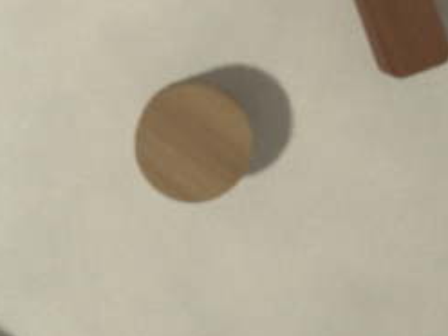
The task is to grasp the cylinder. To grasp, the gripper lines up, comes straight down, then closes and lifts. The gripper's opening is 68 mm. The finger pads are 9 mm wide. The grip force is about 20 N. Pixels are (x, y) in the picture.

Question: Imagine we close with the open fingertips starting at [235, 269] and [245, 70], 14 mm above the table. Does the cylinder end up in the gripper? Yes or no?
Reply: No
